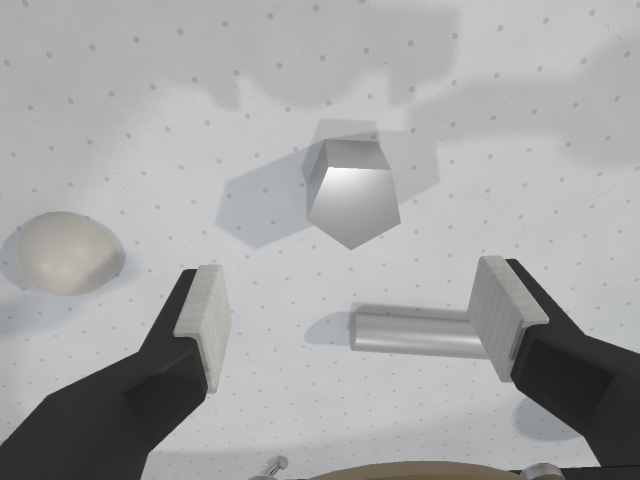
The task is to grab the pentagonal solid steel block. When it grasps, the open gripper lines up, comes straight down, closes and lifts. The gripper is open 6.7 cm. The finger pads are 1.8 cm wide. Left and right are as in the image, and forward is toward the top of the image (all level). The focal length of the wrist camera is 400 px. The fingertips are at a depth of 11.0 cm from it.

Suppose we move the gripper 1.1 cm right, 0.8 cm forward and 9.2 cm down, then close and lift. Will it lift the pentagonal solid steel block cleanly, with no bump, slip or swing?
Yes

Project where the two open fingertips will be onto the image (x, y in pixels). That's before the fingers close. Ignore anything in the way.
[282, 150] and [428, 146]

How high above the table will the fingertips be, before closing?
2.3 cm

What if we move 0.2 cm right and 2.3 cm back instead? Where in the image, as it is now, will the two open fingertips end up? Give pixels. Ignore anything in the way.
[244, 354] and [464, 346]

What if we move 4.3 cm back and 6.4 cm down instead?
[261, 278] and [405, 273]
